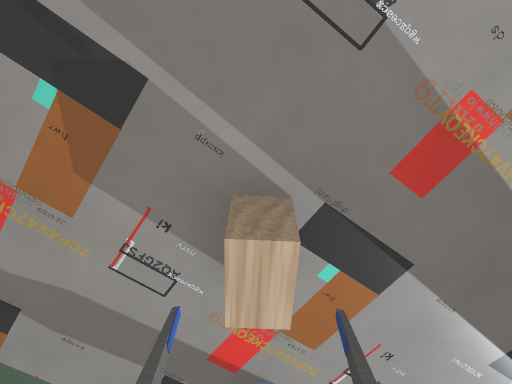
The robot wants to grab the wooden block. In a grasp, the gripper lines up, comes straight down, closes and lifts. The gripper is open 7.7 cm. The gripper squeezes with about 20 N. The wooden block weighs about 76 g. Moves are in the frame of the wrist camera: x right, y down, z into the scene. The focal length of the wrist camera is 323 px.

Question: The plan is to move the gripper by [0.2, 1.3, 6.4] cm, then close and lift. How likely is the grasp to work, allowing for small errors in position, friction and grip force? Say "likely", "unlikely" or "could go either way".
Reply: could go either way
